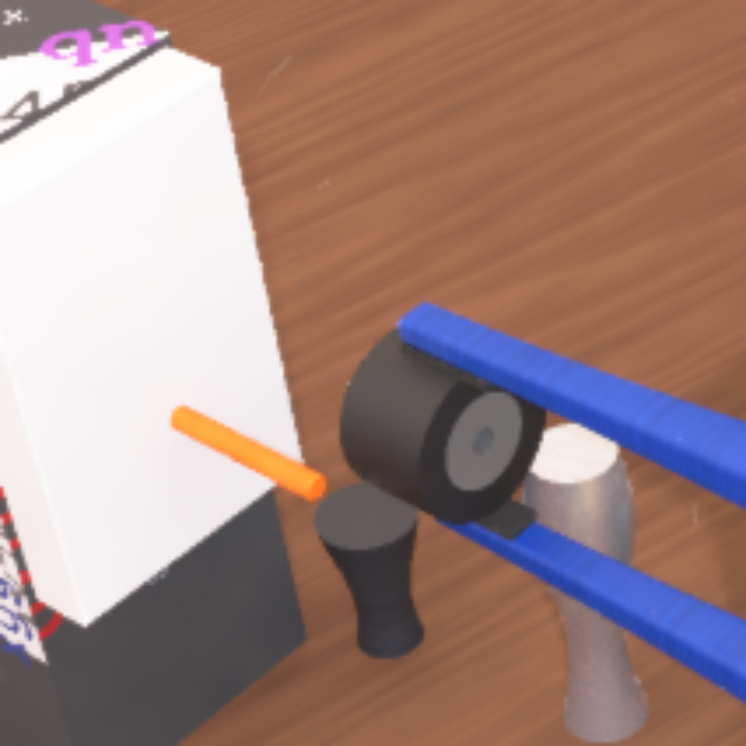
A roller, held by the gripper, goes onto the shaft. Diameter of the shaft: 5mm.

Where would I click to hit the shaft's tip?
(317, 488)

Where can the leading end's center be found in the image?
(402, 400)

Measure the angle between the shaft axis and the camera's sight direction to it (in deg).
52 degrees

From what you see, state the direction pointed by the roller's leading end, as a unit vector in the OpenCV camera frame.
[-0.77, -0.36, 0.54]

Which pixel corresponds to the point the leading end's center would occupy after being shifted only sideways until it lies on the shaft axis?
(329, 494)

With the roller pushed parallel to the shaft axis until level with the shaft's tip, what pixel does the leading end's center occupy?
(390, 395)

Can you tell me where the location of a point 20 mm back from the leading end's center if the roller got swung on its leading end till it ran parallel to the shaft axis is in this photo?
(482, 439)

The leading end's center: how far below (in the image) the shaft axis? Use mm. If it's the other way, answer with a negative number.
-21.1

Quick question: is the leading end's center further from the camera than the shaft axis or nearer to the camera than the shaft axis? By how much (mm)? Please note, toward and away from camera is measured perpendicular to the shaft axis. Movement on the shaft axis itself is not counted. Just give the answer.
further, 6.6 mm

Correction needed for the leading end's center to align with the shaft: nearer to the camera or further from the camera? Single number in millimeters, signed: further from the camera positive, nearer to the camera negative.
-6.6
